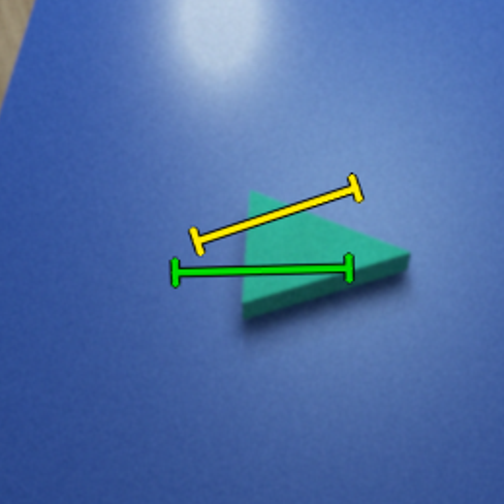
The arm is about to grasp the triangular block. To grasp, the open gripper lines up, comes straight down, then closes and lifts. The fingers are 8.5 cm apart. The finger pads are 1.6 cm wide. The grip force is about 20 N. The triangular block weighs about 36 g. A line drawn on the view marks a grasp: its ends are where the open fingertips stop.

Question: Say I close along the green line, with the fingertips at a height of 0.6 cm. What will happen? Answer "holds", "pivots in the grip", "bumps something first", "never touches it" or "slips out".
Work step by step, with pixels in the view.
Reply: Open fingertips: (175, 272) and (349, 268)
Way in: a finger hits the triangular block at (351, 270).
Answer: bumps something first
